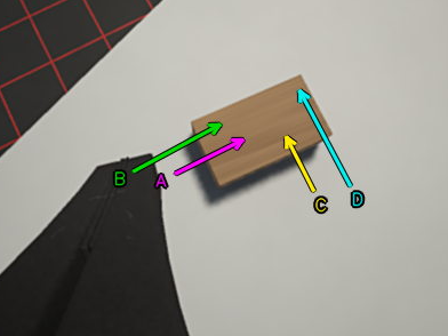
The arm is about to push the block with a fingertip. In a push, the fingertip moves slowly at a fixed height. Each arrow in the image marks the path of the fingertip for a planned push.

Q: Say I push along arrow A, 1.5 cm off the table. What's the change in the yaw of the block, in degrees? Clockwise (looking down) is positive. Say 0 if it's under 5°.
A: 0
